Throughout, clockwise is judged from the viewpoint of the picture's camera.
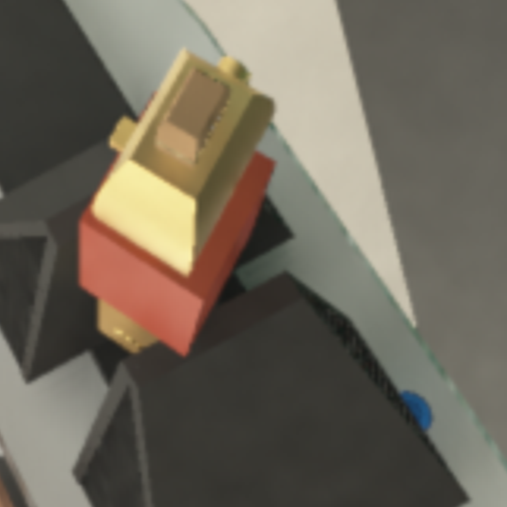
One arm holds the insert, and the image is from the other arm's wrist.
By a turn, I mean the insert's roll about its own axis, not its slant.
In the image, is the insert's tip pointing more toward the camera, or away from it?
toward
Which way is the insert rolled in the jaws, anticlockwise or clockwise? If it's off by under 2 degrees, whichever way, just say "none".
anticlockwise
